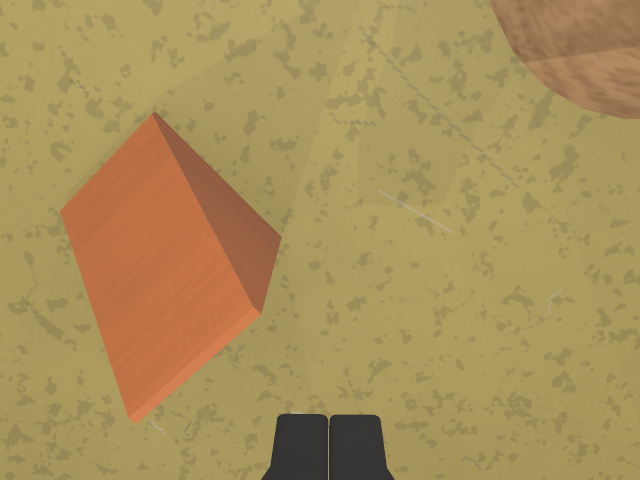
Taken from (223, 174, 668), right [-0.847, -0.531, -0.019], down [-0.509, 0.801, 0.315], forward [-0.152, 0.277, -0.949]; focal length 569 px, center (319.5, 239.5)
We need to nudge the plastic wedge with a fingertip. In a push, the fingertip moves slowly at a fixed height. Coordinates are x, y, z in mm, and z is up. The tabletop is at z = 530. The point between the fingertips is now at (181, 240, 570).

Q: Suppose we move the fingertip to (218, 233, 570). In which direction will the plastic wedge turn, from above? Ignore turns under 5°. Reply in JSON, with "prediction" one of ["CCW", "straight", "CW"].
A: {"prediction": "straight"}

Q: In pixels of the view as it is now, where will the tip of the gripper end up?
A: (188, 337)

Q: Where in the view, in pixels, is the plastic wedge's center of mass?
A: (176, 260)
